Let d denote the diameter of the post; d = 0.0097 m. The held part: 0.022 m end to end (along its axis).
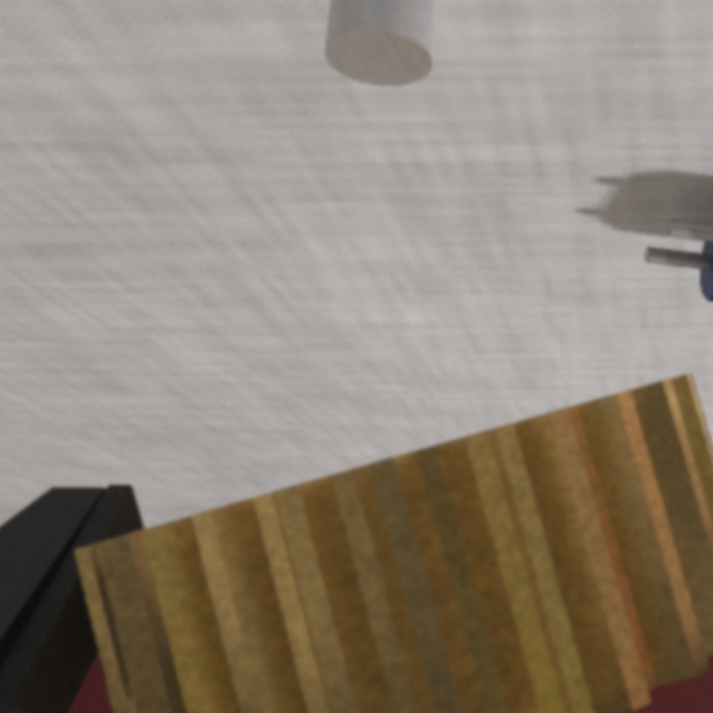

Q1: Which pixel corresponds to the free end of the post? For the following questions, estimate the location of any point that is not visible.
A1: (379, 59)
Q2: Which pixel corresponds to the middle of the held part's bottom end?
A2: (399, 457)
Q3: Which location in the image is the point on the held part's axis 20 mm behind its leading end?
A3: (457, 669)
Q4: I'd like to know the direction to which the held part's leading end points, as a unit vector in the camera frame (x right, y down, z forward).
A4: [-0.28, -0.96, 0.08]
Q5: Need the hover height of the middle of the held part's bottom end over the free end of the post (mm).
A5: 33.9 mm
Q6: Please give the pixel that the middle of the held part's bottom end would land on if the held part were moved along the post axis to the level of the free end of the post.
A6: (425, 130)
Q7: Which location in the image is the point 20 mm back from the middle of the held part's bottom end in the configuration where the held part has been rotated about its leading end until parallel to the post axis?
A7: (382, 683)
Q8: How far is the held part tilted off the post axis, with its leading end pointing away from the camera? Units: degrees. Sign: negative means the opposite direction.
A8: -11
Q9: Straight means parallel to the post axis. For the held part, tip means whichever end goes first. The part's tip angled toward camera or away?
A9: toward
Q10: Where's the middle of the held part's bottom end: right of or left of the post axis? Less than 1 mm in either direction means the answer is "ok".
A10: Right
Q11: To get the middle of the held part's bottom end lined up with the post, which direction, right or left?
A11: Left
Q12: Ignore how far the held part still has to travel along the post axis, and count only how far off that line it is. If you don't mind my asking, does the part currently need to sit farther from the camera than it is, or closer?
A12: closer
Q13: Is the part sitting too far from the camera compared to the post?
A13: Yes
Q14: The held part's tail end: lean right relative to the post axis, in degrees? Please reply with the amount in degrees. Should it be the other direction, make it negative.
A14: 20
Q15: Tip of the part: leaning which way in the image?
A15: Left
